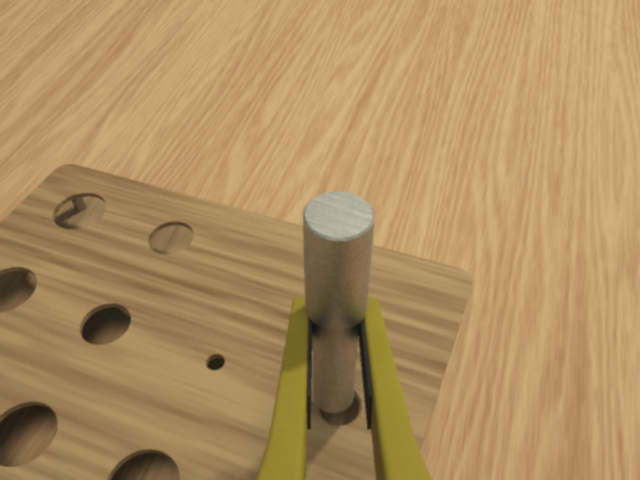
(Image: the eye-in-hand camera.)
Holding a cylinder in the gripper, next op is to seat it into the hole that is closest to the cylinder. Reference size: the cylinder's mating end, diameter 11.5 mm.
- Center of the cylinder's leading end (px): (333,394)
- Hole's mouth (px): (339,405)
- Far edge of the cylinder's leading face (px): (332,377)
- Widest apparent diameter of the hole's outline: 41 px
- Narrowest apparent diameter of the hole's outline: 37 px
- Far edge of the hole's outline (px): (338,387)
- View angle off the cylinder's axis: 31°
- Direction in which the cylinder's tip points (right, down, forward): [0.00, 0.70, 0.72]
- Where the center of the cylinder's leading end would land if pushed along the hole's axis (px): (334,404)
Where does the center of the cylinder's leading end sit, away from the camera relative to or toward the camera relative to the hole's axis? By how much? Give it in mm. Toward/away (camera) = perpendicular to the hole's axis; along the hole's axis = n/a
0 mm
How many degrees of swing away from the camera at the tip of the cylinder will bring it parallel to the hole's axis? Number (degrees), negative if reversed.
1
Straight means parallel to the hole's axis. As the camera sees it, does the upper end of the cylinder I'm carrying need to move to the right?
No
